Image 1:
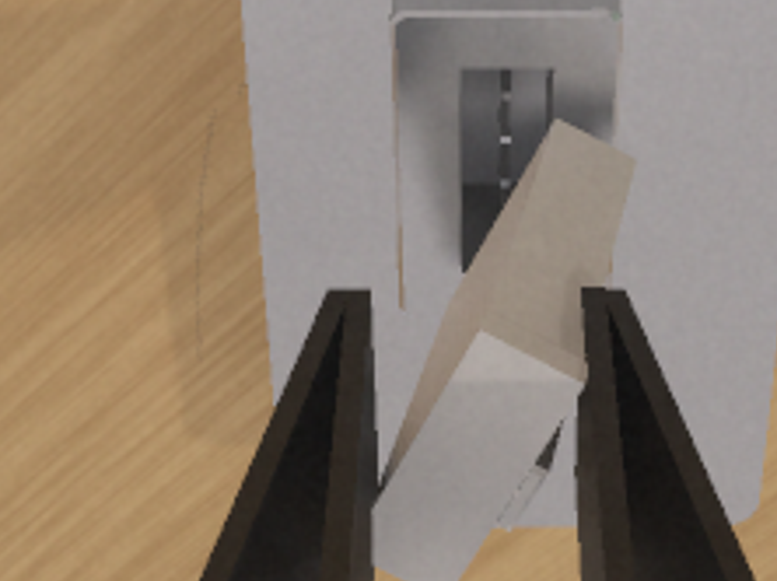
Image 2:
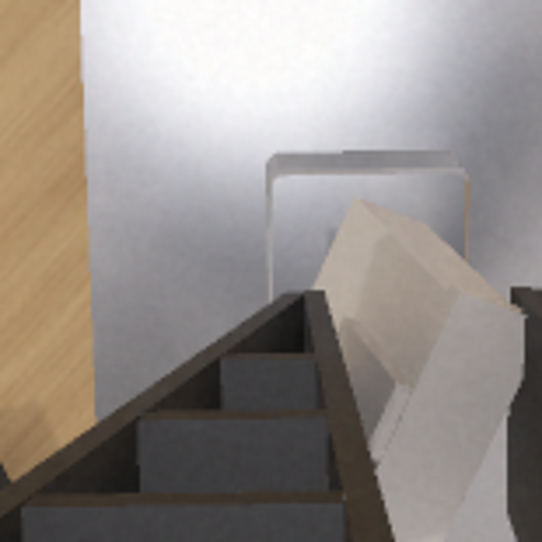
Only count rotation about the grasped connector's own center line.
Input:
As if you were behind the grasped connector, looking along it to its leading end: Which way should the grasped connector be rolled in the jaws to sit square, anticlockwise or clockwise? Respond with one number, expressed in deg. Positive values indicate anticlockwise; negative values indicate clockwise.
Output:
25

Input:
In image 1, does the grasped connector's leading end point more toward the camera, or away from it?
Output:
Away

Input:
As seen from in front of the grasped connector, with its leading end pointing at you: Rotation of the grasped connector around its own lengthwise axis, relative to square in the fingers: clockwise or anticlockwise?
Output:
Anticlockwise
